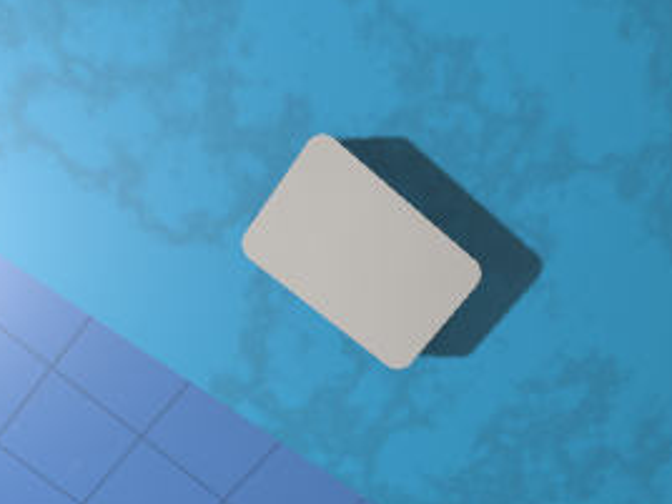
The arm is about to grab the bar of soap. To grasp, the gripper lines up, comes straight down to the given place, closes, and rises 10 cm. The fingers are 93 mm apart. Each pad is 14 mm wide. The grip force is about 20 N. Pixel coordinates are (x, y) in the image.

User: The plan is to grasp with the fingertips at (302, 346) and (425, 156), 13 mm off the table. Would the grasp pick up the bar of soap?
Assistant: Yes
